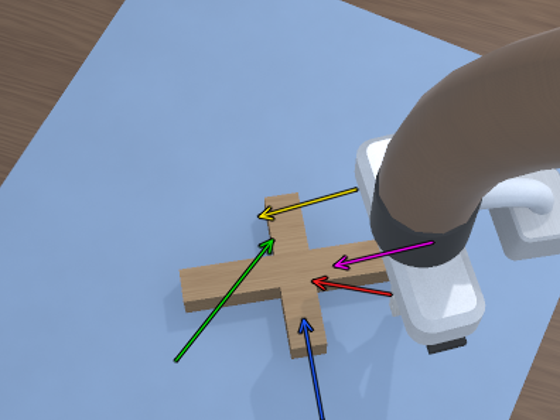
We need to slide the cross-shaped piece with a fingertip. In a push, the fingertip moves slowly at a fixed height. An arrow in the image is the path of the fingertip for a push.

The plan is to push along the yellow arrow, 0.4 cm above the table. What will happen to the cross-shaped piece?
It slides, and turns counterclockwise by about 25° (seen from above).
